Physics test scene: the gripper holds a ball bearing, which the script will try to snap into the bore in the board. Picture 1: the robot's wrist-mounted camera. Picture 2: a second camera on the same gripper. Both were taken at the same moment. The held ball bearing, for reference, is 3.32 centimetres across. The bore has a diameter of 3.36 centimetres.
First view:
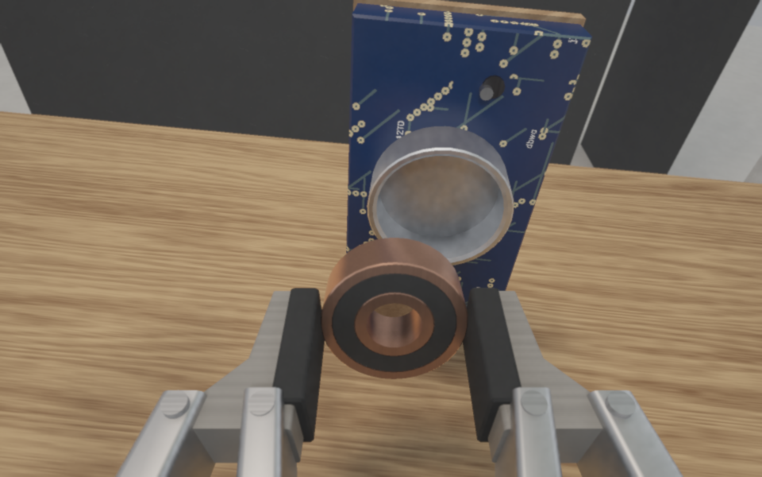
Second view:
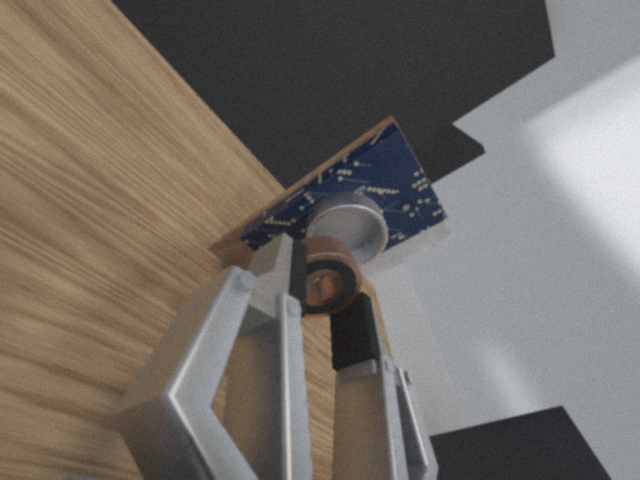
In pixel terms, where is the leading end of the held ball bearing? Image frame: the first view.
(393, 296)

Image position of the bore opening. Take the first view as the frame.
(439, 213)

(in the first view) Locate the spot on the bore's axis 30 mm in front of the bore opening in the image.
(441, 296)

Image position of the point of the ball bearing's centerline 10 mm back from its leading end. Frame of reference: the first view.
(394, 323)

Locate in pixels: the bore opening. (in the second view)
(346, 240)

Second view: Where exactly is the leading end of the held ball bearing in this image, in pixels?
(314, 269)

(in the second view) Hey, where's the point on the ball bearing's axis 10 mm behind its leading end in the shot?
(320, 286)

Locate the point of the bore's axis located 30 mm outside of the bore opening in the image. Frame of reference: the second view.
(354, 288)

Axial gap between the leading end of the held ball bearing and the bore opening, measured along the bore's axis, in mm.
20.6 mm

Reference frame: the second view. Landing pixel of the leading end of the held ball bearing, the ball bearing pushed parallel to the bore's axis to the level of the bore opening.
(314, 239)

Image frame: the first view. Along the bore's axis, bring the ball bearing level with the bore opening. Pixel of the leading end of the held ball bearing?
(397, 243)

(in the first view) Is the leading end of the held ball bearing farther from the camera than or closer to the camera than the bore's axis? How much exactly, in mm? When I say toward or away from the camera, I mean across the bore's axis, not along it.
Farther, 10.6 mm

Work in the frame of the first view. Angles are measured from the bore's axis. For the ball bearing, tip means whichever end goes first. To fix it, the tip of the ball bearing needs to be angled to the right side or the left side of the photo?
It needs to be angled to the right side.

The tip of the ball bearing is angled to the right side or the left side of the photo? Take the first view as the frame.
It is angled to the left side.

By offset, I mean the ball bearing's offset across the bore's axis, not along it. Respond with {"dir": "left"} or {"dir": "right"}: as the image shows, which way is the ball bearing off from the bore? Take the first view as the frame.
{"dir": "left"}

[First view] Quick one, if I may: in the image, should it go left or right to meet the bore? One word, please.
right

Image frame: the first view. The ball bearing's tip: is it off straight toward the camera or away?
Away, by 10.3°.

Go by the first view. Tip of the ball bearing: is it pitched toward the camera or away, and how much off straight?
Away, 10.3°

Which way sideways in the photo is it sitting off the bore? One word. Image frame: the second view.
left

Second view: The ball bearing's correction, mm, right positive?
15.1 mm

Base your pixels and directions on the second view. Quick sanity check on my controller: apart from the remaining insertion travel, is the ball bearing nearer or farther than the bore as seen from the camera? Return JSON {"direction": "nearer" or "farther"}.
{"direction": "nearer"}
